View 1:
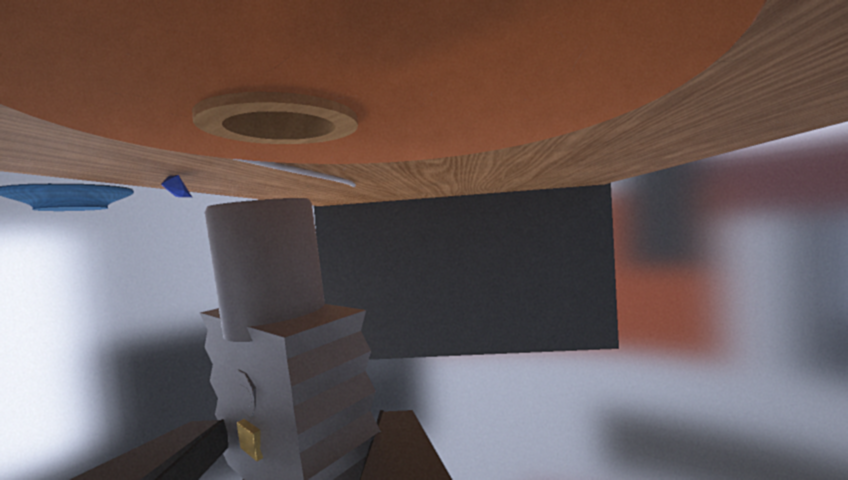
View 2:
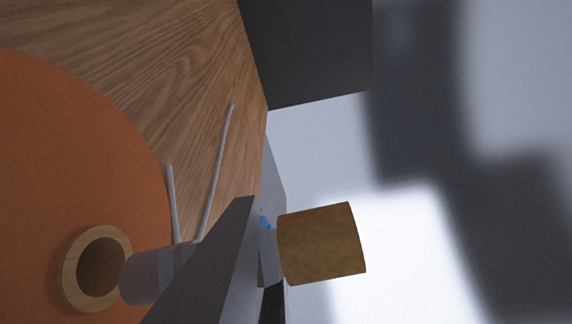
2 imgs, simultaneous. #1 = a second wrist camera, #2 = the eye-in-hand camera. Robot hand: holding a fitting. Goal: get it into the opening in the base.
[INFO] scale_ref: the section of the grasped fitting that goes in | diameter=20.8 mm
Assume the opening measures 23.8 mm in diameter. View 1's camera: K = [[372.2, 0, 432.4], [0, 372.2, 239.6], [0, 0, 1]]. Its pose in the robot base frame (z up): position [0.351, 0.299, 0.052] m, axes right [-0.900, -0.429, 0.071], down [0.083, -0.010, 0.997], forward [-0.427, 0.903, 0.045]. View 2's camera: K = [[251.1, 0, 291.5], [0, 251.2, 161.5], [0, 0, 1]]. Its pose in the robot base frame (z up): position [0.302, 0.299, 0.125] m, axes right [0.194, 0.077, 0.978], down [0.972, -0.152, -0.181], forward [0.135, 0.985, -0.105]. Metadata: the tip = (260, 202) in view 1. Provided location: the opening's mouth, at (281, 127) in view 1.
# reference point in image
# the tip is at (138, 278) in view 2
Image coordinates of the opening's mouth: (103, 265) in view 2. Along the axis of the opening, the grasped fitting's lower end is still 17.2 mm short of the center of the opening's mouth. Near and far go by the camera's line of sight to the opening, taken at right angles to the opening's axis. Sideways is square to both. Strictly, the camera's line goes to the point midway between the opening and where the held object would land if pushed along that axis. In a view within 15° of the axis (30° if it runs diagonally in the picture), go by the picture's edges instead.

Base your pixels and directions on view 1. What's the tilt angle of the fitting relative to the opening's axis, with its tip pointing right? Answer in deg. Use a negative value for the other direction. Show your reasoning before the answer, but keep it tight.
Tip at (260, 202)
50 mm back along its center line: (291, 426)
If it were straight, that would be at (281, 431)
The difference has a component of 10.4 px right
At about 4.99 px/mm, that's 10.4 / 4.99 = 2.1 mm
Its tail end leans asin(2.1 / 50) = 2° that way, so its tip points left
Answer: -2

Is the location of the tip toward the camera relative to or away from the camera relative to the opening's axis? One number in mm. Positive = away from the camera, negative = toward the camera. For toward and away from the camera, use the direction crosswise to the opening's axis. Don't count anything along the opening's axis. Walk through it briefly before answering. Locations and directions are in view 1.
View 1: tip at (260, 202), opening at (281, 127)
View 2: tip at (138, 278), opening at (103, 265)
Let g be the gap along the axis, d the offset away from view 1's camera, and s the offset to the right in view 1
s ≈ -5.7 mm
In view 1 it looks 15.6 mm out along the axis: 0.97 g + 0.25 d + 0.01 s = 15.6
In view 2 it looks 6.9 mm across the axis (down is positive): -0.46 d - 0.89 s = 6.9
Solving: g = 17.2 mm, d = -4.0 mm
Answer: -4.0

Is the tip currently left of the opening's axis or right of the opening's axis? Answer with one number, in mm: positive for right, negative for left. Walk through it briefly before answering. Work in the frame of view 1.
Tip at (260, 202), opening at (281, 127)
Gap along the axis ≈ 17.2 mm
Pushed straight in, it lands at (253, 121)
Its miss has a component of 28.2 px left
Scale that way ≈ 4.97 px/mm
Offset = 28.2 / 4.97 = 5.7 mm
Answer: -5.7
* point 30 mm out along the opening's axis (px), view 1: (293, 258)
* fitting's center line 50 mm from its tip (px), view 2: (256, 255)
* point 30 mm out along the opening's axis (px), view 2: (169, 255)
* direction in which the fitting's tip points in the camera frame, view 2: [-0.97, 0.22, 0.10]
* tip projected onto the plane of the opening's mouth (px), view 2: (100, 283)
